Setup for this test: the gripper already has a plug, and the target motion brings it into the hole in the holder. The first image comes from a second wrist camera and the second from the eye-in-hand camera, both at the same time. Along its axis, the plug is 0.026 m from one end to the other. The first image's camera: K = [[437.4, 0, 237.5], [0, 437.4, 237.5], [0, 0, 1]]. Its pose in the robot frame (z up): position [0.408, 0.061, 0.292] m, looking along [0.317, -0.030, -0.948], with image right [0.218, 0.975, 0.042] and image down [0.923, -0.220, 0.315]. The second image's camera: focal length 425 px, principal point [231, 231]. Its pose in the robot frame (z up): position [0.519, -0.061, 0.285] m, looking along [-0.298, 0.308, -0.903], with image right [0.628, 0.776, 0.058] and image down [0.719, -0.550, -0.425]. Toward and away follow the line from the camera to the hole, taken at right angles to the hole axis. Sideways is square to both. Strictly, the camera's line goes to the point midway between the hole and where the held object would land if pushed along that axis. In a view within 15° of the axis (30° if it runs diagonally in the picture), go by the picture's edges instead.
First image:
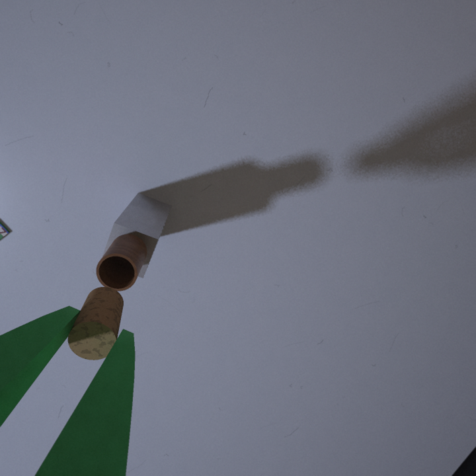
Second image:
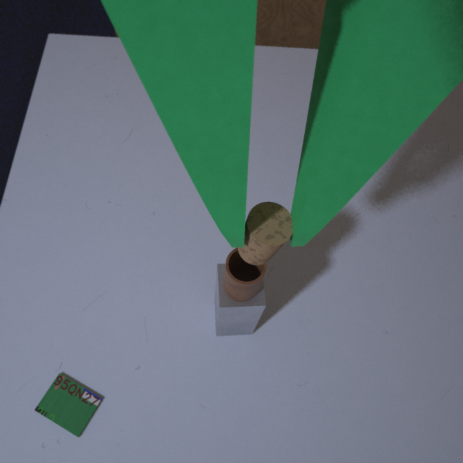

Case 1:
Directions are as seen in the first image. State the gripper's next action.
Swing the plug's back end 6 degrees left and 3 degrees towards the camera, pivoting on its leading end. Move the plug 2 mm left and 2 mm towards the camera. Then guide it straight in.
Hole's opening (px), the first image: [116, 272]
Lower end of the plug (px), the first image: [105, 302]
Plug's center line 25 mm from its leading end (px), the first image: [92, 339]
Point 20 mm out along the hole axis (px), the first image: [106, 291]
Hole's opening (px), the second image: [246, 264]
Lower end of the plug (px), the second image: [255, 247]
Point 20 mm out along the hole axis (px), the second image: [250, 247]
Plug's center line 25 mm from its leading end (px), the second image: [270, 224]
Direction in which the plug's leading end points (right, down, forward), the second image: [-0.15, 0.37, 0.92]
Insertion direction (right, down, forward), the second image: [-0.06, 0.43, 0.90]
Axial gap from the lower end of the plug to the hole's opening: 25 mm
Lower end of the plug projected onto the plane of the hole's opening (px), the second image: [249, 269]
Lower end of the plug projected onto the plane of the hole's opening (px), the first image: [118, 277]
